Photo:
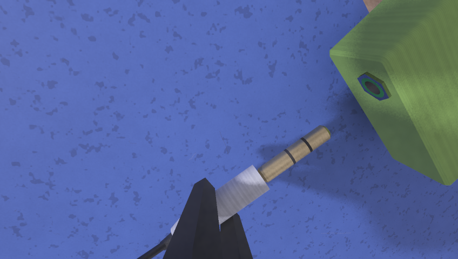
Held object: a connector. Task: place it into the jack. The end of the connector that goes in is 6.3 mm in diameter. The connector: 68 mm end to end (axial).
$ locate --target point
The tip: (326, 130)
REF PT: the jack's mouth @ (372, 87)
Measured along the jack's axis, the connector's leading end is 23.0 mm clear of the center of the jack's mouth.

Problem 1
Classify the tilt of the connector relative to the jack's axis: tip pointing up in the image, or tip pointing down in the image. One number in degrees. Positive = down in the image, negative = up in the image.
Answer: 7.7
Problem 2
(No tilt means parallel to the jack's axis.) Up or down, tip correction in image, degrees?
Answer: Up 7.7°
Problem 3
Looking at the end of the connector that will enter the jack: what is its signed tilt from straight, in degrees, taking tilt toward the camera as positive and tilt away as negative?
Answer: -5.6°
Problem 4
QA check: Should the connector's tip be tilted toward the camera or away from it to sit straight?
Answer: The tip should be tilted 5.6° toward the camera.
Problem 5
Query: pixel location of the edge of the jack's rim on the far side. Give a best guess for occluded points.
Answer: (369, 90)
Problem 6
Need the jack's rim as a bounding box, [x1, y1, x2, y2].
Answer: [365, 81, 380, 94]
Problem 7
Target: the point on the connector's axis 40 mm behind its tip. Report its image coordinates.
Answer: (238, 192)
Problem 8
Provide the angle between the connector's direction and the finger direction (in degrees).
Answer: 76.1°
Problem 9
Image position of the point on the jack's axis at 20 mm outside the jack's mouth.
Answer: (332, 125)
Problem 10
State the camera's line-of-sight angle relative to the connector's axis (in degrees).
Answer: 72.2°
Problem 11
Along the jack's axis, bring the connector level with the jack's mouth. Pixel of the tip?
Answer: (372, 87)
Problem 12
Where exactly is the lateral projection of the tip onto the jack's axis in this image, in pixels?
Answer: (326, 130)
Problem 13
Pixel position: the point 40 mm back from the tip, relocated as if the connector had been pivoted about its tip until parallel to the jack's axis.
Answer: (248, 203)
